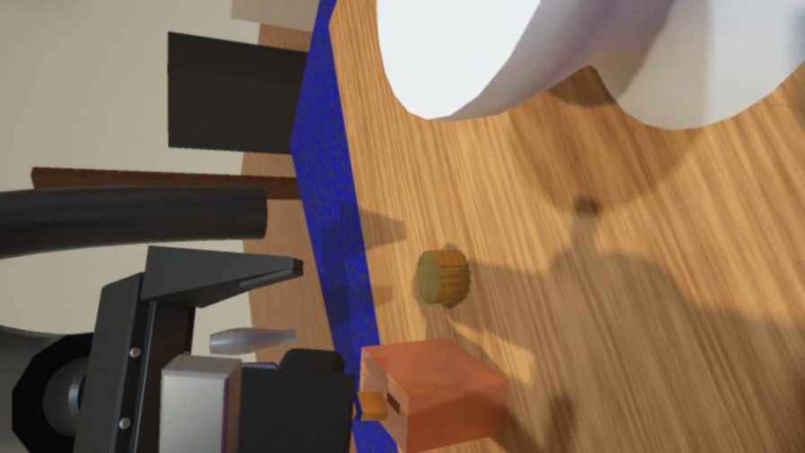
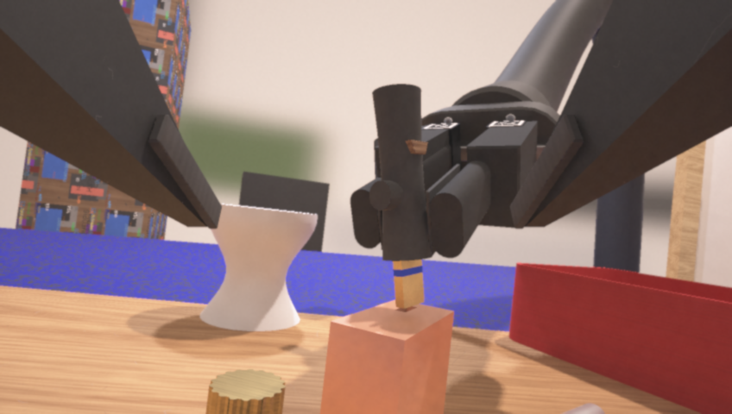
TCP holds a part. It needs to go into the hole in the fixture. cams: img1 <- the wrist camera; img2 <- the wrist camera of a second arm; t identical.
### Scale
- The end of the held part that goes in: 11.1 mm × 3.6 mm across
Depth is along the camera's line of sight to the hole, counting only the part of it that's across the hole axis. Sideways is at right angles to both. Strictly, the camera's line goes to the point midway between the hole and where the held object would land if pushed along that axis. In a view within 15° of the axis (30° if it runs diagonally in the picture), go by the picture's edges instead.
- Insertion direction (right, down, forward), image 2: [-0.11, 0.99, -0.03]

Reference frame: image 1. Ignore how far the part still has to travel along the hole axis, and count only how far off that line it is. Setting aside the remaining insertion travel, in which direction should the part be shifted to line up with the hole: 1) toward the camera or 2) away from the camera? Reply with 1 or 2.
1

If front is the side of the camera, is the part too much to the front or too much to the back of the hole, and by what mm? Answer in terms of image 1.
Too much to the back, 4 mm.
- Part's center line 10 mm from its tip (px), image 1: (359, 405)

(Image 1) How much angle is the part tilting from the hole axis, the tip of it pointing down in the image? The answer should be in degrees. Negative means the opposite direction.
+10

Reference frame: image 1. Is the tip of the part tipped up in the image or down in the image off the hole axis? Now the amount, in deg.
Down, 10°
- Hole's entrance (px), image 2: (406, 308)

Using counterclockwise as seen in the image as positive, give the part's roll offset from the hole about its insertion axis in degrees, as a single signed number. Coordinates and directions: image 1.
-17
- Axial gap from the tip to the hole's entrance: 2 mm
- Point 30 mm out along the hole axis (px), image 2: (415, 222)
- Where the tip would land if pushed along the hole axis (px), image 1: (389, 405)
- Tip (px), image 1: (384, 406)
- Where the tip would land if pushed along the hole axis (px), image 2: (409, 311)
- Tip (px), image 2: (410, 304)
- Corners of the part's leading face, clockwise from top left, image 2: (396, 307), (415, 301), (423, 302), (404, 308)
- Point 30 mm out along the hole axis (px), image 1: (315, 416)
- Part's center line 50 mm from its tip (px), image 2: (401, 157)
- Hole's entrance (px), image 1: (393, 402)
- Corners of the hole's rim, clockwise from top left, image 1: (387, 391), (400, 404), (399, 415), (387, 401)

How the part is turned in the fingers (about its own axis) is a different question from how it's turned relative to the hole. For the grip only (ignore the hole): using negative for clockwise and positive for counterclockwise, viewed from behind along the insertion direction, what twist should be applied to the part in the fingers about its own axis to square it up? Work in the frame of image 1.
17°

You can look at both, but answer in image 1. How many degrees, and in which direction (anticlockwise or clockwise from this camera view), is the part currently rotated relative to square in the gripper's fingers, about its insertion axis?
17°, clockwise
